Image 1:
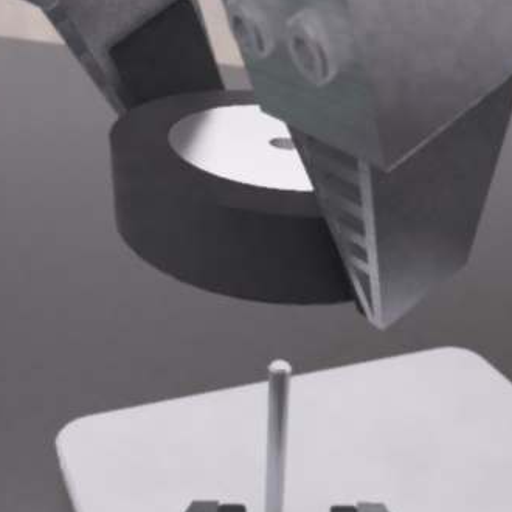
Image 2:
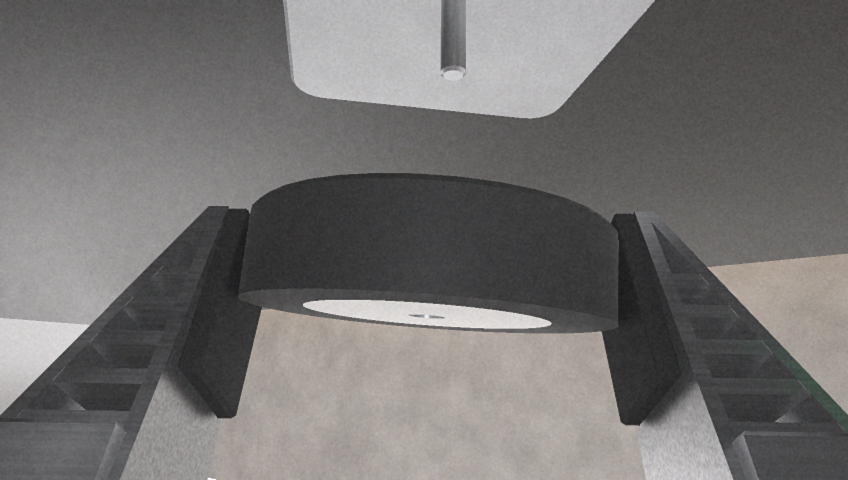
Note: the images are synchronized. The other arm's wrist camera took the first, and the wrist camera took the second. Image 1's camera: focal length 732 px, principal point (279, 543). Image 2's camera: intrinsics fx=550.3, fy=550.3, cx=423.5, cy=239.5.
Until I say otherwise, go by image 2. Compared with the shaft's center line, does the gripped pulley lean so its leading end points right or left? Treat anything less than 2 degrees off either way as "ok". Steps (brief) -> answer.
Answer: Leading end at (432, 231)
10 mm back along its center line: (427, 310)
If it were straight, that would be at (431, 310)
The difference has a component of 4.8 px left
At about 8.14 px/mm, that's 4.8 / 8.14 = 0.6 mm
Its tail end leans asin(0.6 / 10) = 3° that way, so its leading end points right
So: Right

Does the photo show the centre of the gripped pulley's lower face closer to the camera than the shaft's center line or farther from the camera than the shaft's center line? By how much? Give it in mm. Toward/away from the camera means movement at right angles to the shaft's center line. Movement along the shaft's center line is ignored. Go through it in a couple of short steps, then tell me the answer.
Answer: Image 2: leading end at (432, 231), shaft at (453, 75)
Image 1: leading end at (278, 227), shaft at (280, 365)
Let g be the gap along the axis, d the offset away from image 2's camera, and s the offset to the right in image 2
s ≈ -2.5 mm
In image 2 it looks 18.9 mm out along the axis: 0.86 g + 0.51 d + 0.01 s = 18.9
In image 1 it looks -1.0 mm across the axis (right is positive): 0.81 d - 0.59 s = -1.0
Solving: g = 23.8 mm, d = -3.1 mm
So: 3.1 mm closer

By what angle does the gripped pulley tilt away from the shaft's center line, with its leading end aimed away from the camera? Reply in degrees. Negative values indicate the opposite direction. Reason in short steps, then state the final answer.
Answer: Leading end at (432, 231)
10 mm back along its center line: (427, 310)
If it were straight, that would be at (431, 310)
The difference has a component of 0.2 px farther from the camera
At about 0.98 px/mm, that's 0.2 / 0.98 = 0.2 mm
Its tail end leans asin(0.2 / 10) = 1° that way, so its leading end points closer to the camera
So: -1

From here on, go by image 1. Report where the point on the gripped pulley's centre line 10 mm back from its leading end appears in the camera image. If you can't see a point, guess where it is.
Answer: (285, 150)

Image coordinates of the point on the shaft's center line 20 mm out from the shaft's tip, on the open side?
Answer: (285, 244)

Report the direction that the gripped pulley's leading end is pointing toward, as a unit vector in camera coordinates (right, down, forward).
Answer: [-0.09, 0.69, 0.72]

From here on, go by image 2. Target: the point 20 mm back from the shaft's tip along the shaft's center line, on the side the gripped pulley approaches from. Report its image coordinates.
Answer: (452, 209)

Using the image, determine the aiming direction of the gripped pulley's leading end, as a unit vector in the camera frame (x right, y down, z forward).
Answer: [0.08, -0.97, 0.22]

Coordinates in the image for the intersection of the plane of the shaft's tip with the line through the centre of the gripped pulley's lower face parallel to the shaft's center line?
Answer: (435, 63)

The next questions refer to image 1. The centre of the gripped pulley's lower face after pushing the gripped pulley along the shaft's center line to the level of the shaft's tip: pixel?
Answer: (273, 377)

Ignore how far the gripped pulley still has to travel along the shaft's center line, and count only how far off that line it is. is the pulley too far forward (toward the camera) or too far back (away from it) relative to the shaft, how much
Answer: too far forward, 3.8 mm

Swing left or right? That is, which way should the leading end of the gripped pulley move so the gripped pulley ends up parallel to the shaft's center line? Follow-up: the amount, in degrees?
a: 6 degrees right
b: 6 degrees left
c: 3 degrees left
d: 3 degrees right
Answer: d

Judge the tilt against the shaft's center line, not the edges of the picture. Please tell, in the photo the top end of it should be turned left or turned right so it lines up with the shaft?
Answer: left
